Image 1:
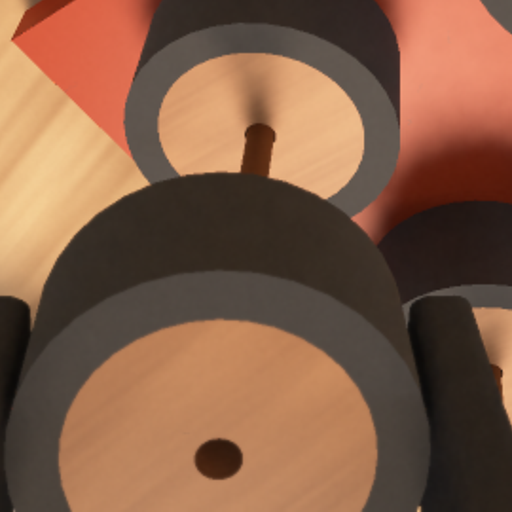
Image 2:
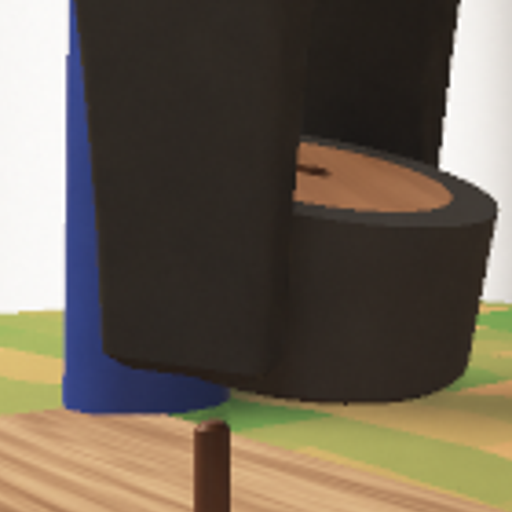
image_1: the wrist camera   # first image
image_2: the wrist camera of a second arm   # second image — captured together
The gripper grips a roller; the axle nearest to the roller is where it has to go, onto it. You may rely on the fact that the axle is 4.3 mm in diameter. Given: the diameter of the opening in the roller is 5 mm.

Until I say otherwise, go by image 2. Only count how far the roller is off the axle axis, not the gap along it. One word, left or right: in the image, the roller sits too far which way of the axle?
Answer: right
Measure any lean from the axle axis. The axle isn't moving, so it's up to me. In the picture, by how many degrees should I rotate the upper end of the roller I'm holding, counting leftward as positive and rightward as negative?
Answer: 9.9°
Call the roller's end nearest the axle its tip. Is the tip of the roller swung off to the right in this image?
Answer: No.
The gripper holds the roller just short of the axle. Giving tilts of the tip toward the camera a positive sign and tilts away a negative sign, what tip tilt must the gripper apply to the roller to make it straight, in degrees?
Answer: +12.9°
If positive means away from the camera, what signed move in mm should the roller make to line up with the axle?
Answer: +4 mm
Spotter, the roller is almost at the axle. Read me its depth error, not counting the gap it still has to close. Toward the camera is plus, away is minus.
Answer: +4 mm
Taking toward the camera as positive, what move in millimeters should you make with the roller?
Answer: -4 mm
